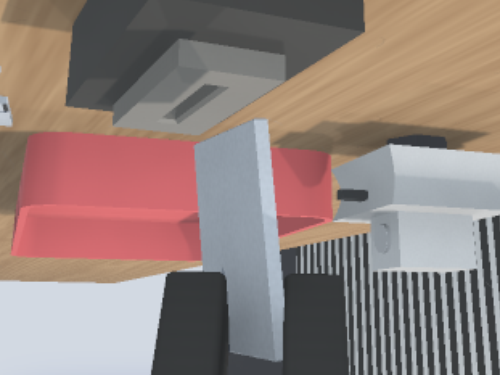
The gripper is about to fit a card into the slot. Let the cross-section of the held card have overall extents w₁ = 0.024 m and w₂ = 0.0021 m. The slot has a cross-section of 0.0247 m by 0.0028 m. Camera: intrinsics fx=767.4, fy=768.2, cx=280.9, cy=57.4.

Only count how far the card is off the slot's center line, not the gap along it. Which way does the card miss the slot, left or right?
right
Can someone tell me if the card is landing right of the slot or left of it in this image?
It's landing right of it.
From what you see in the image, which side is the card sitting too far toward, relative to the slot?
The right
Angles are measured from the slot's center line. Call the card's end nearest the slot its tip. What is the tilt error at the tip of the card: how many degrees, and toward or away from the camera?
6° toward the camera
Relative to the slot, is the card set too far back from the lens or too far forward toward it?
Too far forward toward the lens, 13.3 mm.
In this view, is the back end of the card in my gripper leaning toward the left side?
No
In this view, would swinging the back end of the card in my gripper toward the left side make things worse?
No
